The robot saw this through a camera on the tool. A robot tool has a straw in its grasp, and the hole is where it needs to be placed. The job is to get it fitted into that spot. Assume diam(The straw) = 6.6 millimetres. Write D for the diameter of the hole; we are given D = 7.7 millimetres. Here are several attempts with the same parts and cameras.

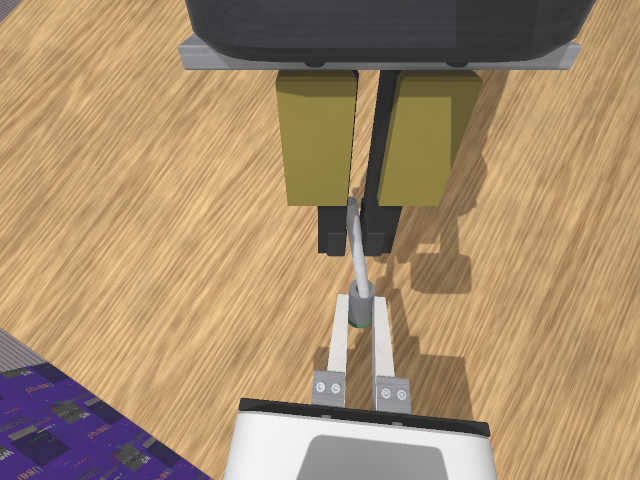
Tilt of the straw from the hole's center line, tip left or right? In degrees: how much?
8 deg right
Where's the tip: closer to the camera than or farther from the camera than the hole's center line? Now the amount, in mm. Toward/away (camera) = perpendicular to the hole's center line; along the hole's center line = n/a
4.2 mm closer
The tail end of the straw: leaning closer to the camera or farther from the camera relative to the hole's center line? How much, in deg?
2 deg closer

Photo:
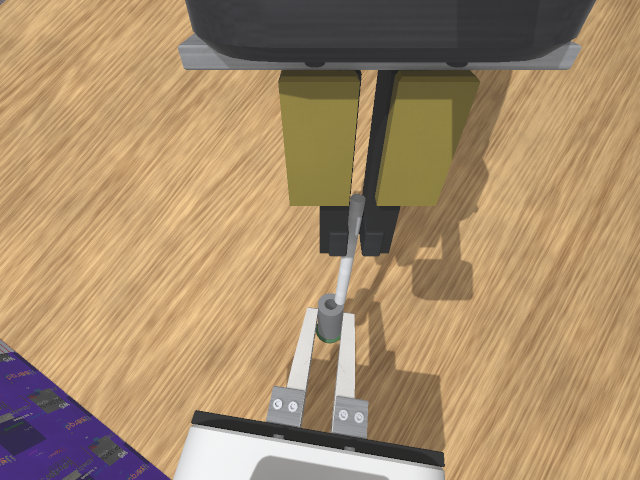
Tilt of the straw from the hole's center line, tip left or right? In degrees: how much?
3 deg left
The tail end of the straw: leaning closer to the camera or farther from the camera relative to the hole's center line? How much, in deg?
4 deg farther

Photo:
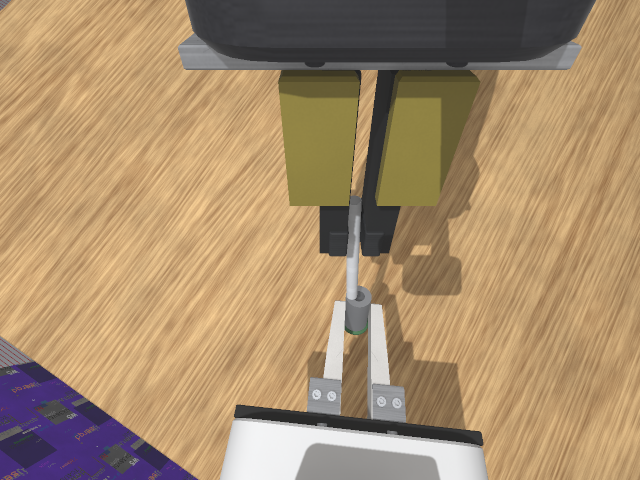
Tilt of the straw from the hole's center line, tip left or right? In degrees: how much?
3 deg right
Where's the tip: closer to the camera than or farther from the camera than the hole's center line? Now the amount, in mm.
3.2 mm closer
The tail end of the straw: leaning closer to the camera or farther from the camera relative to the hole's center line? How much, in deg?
1 deg closer

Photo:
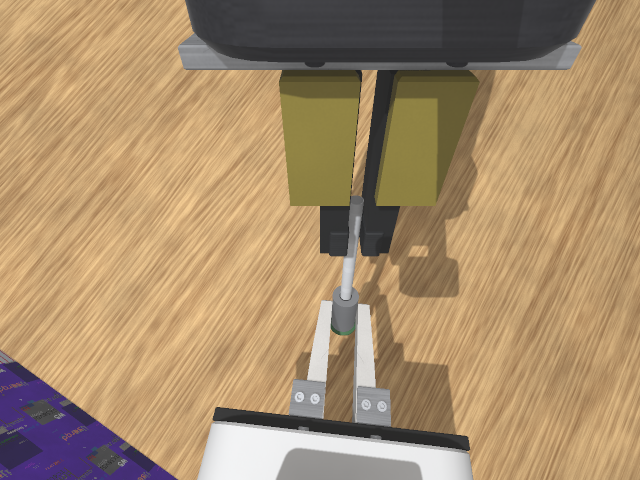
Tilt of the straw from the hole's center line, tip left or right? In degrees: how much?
0 deg
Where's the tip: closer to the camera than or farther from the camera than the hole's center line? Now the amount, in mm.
0.0 mm
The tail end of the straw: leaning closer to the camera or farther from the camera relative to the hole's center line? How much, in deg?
0 deg

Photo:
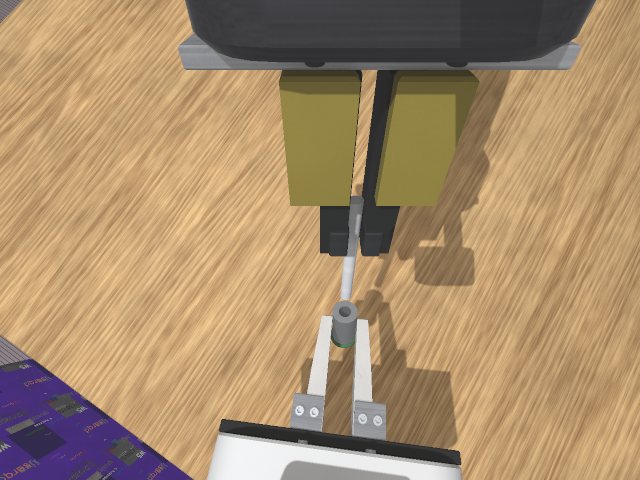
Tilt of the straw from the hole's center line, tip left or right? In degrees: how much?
2 deg left
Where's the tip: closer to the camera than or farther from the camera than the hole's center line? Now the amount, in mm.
3.4 mm farther
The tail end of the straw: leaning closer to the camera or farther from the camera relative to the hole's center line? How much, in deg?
1 deg farther

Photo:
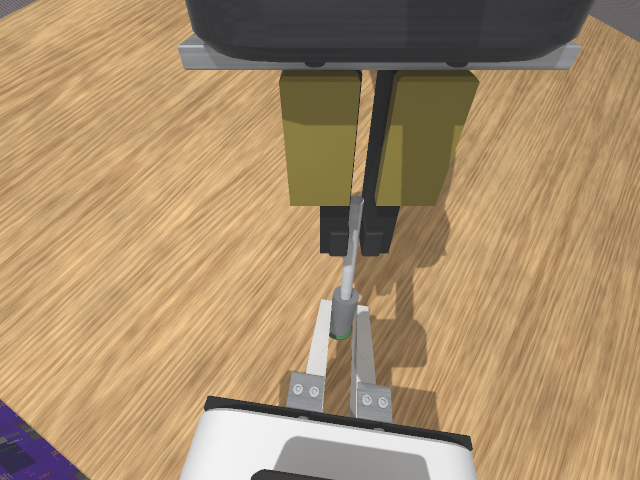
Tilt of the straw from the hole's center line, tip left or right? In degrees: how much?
4 deg right
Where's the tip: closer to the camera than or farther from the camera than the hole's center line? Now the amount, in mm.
1.5 mm closer
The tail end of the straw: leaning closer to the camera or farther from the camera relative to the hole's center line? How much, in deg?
10 deg closer

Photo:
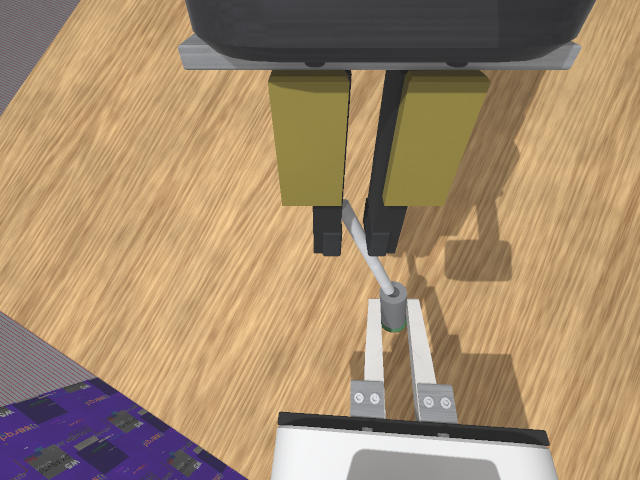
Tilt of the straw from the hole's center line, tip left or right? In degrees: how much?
16 deg right
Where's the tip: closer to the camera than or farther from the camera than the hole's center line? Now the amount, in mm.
0.7 mm farther
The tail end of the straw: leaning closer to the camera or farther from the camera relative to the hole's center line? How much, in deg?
3 deg closer
